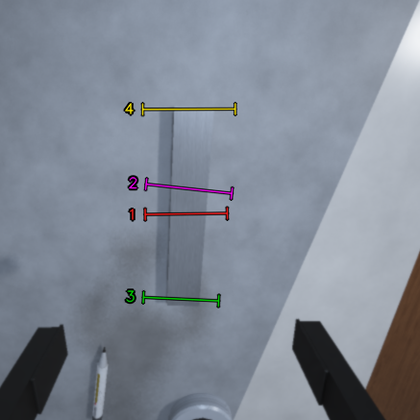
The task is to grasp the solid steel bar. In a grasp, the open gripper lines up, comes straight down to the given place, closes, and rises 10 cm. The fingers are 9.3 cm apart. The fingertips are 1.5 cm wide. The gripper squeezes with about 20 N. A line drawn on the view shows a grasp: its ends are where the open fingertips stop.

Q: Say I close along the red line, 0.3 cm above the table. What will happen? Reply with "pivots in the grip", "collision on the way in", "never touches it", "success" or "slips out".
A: success
